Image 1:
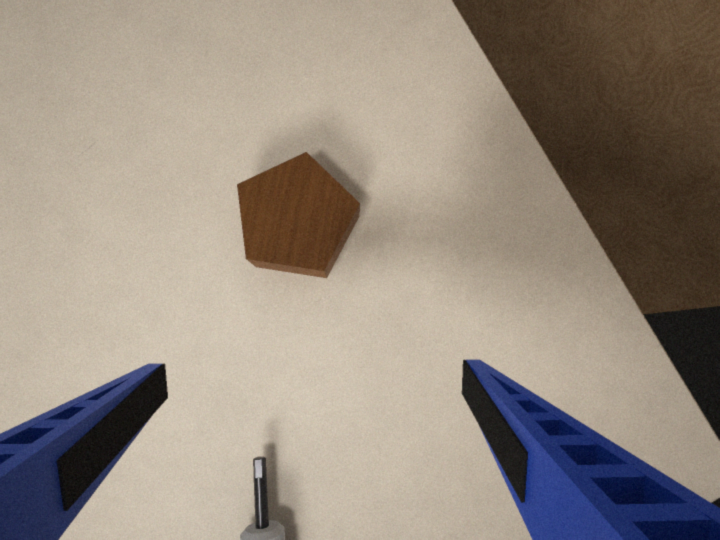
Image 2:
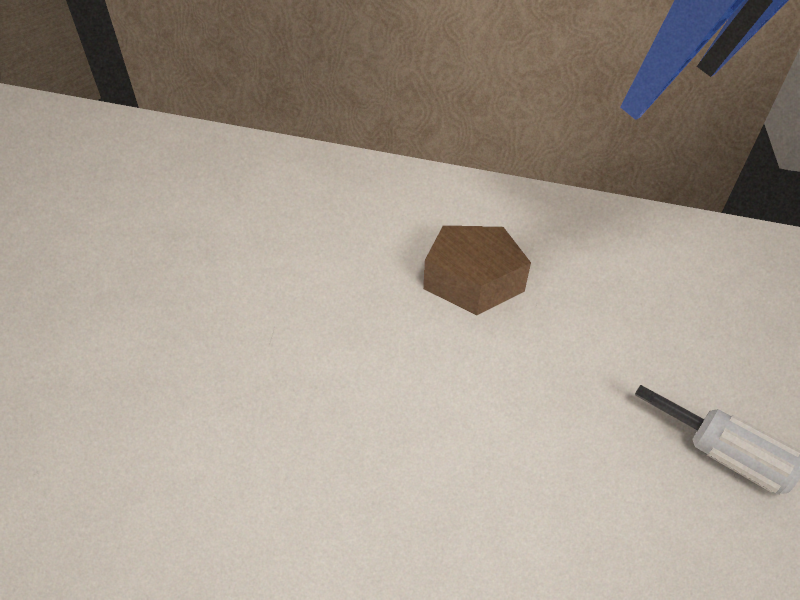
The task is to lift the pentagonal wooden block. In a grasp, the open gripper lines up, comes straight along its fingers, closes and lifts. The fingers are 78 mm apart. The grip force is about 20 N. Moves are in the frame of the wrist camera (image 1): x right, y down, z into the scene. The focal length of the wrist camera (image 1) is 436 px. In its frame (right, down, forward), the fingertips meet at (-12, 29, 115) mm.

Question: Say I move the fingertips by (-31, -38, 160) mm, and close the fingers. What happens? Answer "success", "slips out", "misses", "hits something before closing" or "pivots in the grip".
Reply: success

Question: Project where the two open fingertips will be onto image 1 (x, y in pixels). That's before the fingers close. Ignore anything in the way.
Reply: (231, 256) and (354, 255)

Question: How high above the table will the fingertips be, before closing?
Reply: 12 mm
